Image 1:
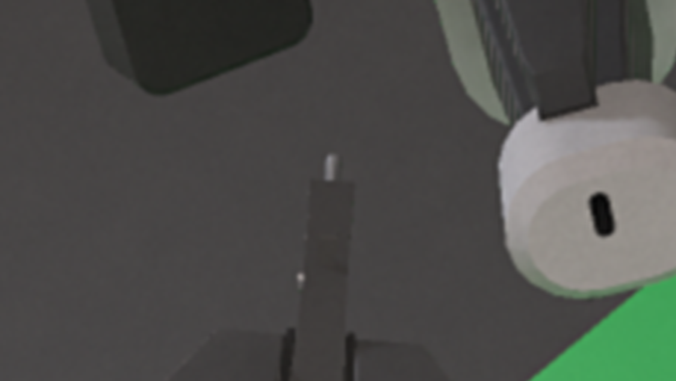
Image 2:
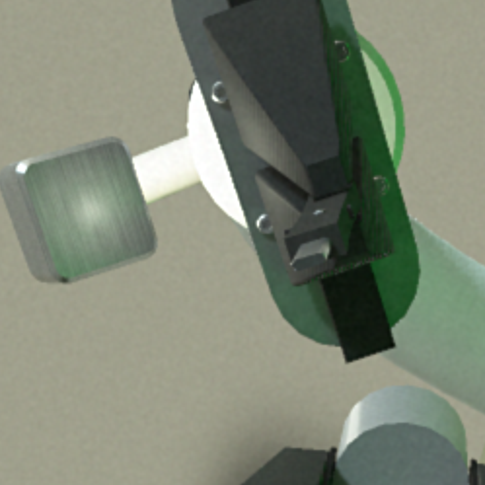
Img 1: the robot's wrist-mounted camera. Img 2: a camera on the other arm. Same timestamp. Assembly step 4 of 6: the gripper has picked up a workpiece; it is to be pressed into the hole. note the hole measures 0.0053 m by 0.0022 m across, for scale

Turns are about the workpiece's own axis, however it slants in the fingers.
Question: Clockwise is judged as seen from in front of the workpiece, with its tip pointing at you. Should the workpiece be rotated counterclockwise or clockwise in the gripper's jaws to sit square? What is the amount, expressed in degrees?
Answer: 0°

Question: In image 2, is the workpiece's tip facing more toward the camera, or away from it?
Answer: Toward
